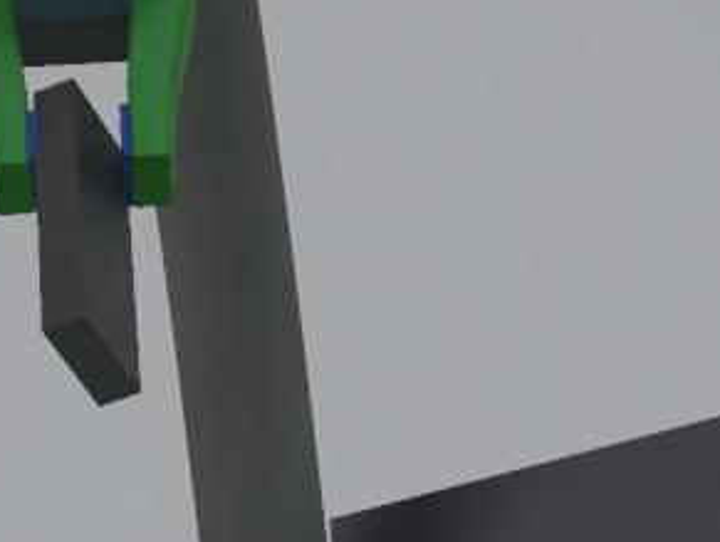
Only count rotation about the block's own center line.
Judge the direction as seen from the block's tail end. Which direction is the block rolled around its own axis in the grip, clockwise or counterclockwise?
Clockwise

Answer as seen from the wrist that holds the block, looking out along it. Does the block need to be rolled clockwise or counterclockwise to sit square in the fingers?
Counterclockwise

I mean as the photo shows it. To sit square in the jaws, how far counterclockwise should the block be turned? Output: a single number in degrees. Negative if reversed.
-23

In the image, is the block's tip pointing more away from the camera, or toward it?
Toward
